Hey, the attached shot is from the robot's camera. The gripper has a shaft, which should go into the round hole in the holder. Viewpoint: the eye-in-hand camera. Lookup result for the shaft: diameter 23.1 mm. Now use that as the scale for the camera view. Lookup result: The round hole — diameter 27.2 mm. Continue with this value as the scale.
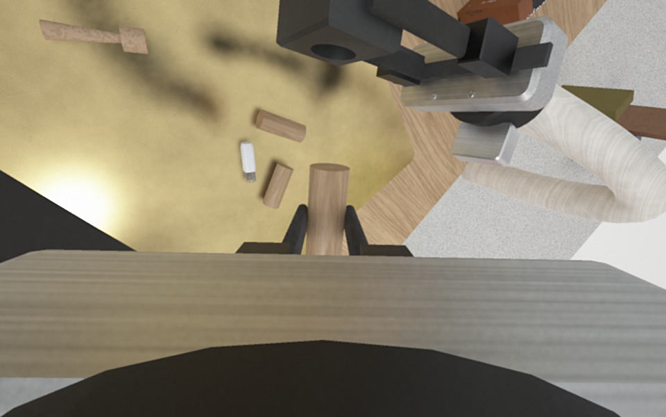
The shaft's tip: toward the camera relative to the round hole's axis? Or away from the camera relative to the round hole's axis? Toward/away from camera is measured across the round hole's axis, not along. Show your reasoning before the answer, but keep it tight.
Tip at x=329, y=166, round hole at x=333, y=52
Gap along the axis ≈ 65.0 mm
Pushed straight in, it lands at x=346, y=43
Its miss has a component of 11.3 px toward the camera
Scale that way ≈ 0.59 px/mm
Offset = 11.3 / 0.59 = 19.2 mm
So: toward
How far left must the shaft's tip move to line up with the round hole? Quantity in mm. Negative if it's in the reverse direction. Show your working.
Tip at x=329, y=166, round hole at x=333, y=52
Gap along the axis ≈ 65.0 mm
Pushed straight in, it lands at x=346, y=43
Its miss has a component of 11.7 px right
Scale that way ≈ 1.8 px/mm
Offset = 11.7 / 1.8 = 6.5 mm
So: 6.5
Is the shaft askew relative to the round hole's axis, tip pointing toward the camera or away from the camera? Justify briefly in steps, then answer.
If it were straight, the shaft would be seen about 94° from end-on
It's seen about 101° from end-on
Its rear end leans 101 - 94 = 7° away from the camera, so its tip points toward the camera
So: toward
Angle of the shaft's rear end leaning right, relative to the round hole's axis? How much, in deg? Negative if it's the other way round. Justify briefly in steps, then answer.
Tip at x=329, y=166
50 mm back along its center line: x=324, y=245
If it were straight, that would be at x=318, y=248
The difference has a component of 4.9 px right
At about 1.61 px/mm, that's 4.9 / 1.61 = 3.0 mm
Its rear end leans asin(3.0 / 50) = 3° that way, so its tip points left
So: 3
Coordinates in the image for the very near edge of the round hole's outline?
x=333, y=44
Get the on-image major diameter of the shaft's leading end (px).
40 px
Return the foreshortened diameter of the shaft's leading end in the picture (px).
8 px
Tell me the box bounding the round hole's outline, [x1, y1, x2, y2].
[310, 44, 356, 60]
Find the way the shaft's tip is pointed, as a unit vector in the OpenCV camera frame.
[0.08, -0.94, -0.33]
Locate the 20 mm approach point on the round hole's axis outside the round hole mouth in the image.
x=328, y=88
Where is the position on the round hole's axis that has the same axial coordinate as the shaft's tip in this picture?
x=319, y=163
